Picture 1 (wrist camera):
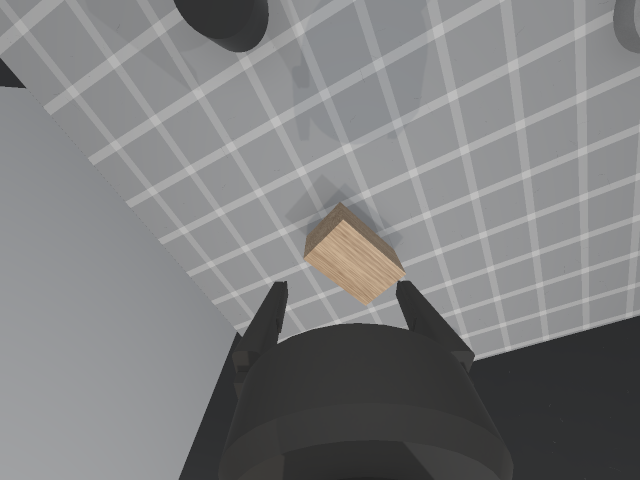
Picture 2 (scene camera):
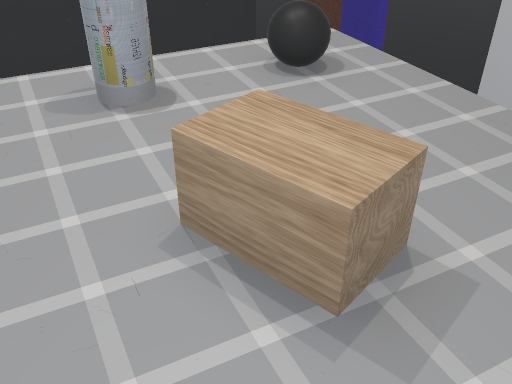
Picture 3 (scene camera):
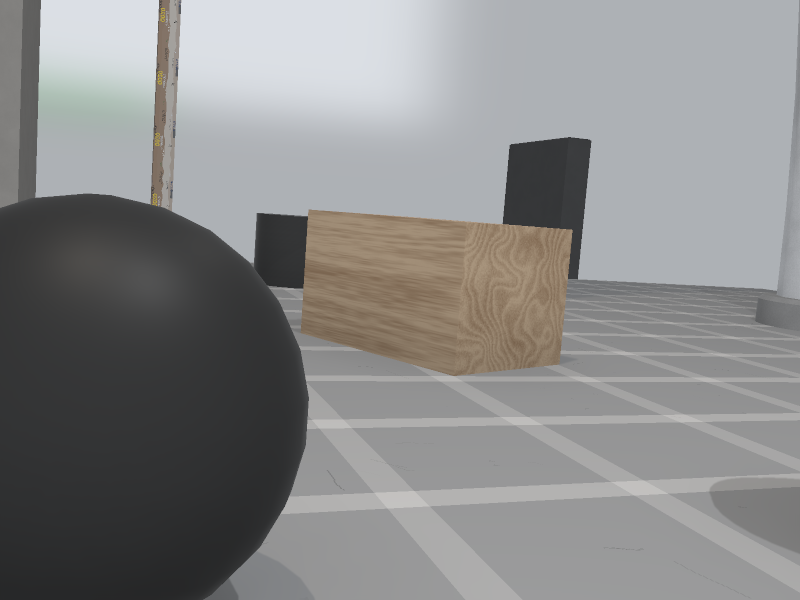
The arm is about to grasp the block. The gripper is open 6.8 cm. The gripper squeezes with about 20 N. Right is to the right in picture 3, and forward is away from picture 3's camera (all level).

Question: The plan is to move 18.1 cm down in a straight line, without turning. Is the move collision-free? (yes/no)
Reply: no
